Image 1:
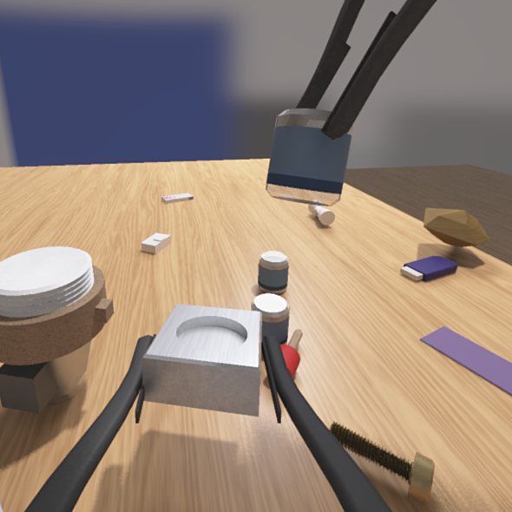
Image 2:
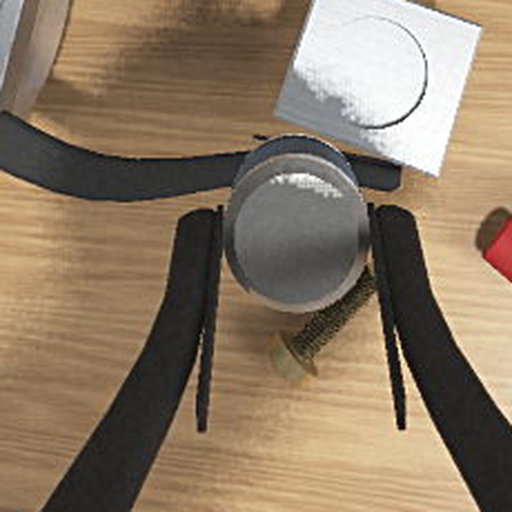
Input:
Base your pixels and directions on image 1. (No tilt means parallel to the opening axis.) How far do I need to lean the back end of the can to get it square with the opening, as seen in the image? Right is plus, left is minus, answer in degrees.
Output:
-6°
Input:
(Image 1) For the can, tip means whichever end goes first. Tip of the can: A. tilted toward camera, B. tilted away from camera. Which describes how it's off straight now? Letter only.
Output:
A
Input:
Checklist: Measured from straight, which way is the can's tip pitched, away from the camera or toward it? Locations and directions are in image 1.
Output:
The tip is pitched 2° toward the camera.
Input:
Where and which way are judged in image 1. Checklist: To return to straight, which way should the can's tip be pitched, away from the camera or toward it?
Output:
The tip should be pitched 2° away from the camera.
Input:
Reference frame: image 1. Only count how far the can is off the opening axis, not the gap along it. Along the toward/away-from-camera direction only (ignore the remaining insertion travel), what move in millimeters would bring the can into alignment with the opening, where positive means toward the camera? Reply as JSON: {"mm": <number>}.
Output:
{"mm": -10.9}
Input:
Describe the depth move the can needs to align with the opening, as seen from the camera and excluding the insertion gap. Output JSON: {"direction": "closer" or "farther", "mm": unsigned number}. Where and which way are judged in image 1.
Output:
{"direction": "farther", "mm": 10.9}
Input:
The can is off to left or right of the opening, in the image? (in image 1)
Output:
Right
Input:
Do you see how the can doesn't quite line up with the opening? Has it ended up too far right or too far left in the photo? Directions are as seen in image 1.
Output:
It's ended up too far right.
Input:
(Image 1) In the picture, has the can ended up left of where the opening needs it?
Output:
No
